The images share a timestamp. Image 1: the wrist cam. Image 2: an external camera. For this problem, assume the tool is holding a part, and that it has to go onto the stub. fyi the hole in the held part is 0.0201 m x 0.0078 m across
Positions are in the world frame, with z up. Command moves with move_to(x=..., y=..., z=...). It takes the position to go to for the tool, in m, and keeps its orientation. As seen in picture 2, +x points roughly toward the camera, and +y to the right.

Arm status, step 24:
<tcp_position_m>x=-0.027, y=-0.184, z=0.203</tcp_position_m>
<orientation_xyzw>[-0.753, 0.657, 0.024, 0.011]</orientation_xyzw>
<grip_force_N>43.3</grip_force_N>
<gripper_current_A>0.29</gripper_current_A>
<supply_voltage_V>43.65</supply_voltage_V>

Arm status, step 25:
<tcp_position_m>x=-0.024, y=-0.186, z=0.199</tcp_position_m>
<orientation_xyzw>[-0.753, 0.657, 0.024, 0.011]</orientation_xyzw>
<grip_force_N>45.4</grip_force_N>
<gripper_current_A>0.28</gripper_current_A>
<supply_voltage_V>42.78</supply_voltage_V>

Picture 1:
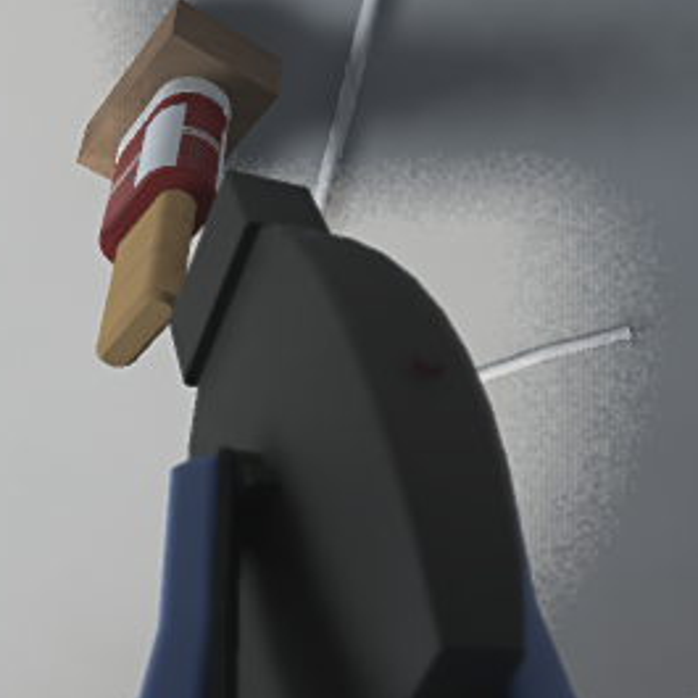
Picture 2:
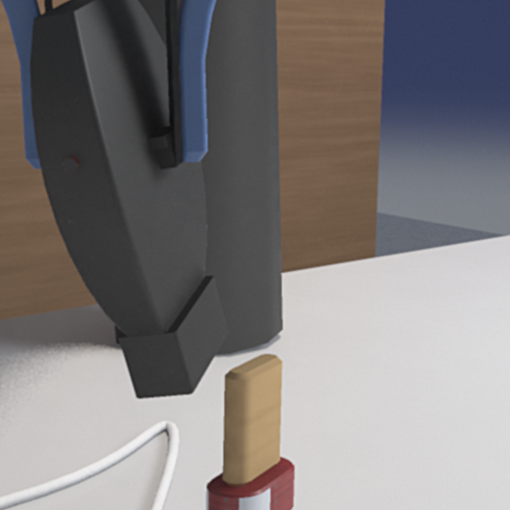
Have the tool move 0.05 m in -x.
move_to(x=-0.074, y=-0.186, z=0.199)
